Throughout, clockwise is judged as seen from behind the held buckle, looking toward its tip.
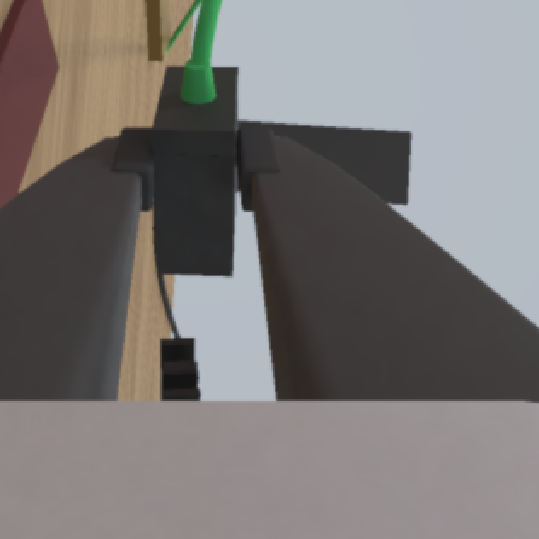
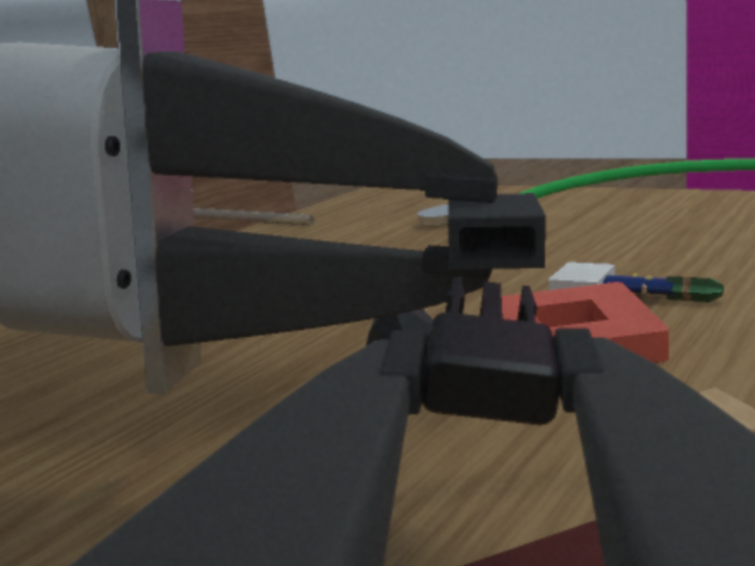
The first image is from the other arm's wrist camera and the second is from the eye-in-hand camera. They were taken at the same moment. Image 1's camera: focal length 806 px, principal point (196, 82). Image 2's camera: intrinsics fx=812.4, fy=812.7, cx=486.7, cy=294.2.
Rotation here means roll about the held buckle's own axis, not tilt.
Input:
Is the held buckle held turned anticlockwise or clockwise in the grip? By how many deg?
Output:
Clockwise, 8°

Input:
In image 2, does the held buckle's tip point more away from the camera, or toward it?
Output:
Away

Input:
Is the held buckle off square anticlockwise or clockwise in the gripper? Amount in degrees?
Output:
Clockwise, 8°
